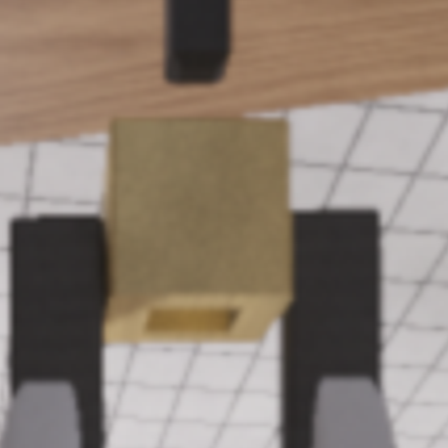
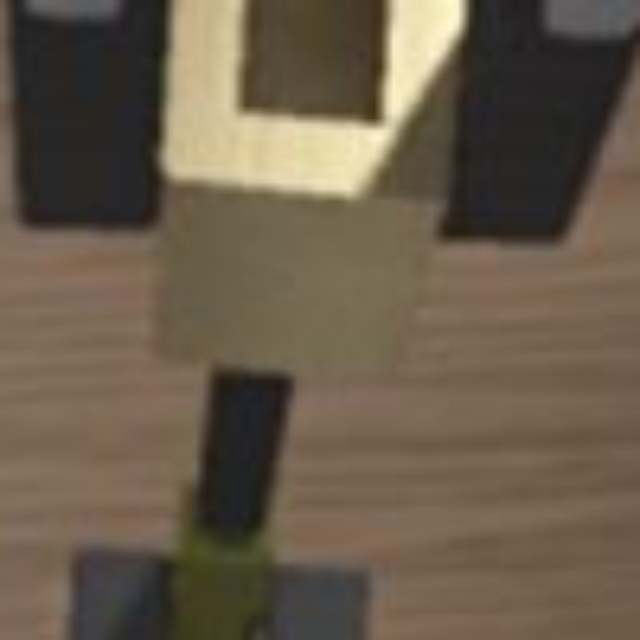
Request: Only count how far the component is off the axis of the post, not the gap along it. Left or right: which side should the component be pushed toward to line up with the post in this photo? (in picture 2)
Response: left
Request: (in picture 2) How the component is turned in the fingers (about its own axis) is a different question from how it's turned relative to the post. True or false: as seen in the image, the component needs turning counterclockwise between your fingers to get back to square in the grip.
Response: True
